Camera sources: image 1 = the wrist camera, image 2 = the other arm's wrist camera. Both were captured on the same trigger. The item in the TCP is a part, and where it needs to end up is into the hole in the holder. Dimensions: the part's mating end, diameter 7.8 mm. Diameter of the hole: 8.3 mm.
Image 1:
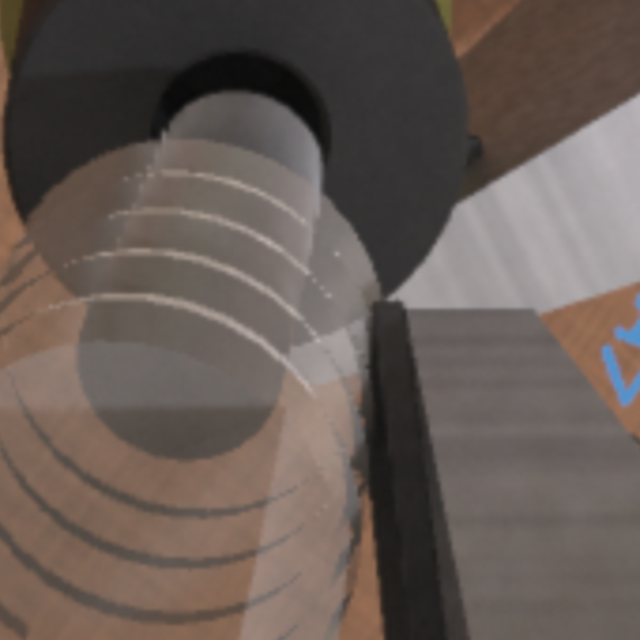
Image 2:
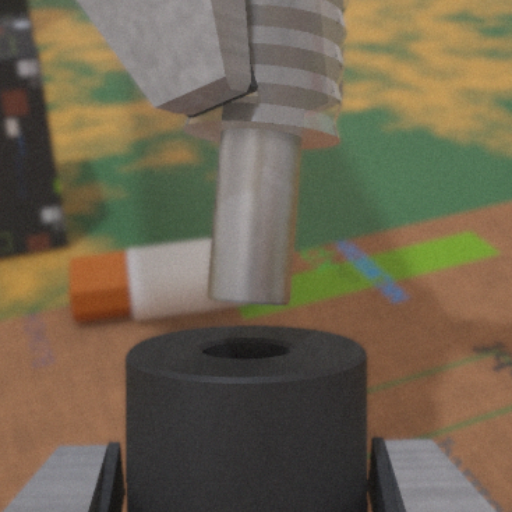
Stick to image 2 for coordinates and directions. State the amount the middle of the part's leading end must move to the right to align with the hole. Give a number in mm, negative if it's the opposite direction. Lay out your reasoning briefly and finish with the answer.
Leading end at [248, 302], hole at [246, 347]
Gap along the axis ≈ 4.3 mm
Pushed straight in, it lands at [248, 347]
Its miss has a component of 1.8 px to the right
Scale that way ≈ 10.72 px/mm
Offset = 1.8 / 10.72 = 0.2 mm
So: -0.2
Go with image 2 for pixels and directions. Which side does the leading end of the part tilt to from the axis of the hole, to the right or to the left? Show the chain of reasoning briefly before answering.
Leading end at [248, 302]
20 mm back along its center line: [264, 92]
If it were straight, that would be at [246, 87]
The difference has a component of 18.3 px to the right
At about 10.56 px/mm, that's 18.3 / 10.56 = 1.7 mm
Its back end leans asin(1.7 / 20) = 5° that way, so its leading end points to the left
So: Left
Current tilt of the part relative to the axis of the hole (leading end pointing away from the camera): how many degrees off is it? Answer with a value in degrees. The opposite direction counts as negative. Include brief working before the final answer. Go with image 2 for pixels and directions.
If it were straight, the part would be seen about 81° from end-on
It's seen about 88° from end-on
Its back end leans 88 - 81 = 7° further from the camera, so its leading end points nearer to the camera
So: -7
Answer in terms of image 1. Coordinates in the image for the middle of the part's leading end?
[239, 171]
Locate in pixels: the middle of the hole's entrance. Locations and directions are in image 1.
[236, 138]
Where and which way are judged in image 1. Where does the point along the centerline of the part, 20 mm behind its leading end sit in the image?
[174, 378]
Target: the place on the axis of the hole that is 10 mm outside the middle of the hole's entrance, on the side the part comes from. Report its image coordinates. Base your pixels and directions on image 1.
[244, 229]
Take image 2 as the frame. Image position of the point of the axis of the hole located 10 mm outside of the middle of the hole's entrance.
[246, 240]
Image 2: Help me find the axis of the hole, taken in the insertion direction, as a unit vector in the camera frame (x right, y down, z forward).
[0.01, 1.00, 0.00]
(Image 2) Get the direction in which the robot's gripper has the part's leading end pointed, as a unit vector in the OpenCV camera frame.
[-0.08, 0.99, -0.13]
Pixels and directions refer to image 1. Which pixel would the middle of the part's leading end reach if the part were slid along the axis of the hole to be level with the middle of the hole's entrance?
[236, 135]
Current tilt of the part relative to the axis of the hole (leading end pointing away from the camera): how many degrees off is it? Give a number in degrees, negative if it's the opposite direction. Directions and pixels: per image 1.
2
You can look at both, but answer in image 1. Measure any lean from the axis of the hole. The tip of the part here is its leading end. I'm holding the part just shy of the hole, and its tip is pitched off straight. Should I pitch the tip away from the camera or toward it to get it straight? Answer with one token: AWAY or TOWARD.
TOWARD
